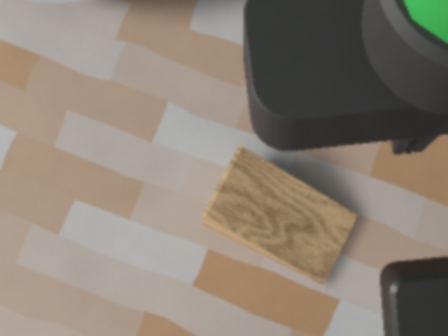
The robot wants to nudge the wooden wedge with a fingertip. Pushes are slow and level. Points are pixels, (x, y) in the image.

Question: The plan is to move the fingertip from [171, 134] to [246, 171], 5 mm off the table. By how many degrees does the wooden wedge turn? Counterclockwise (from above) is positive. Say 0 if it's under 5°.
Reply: -15
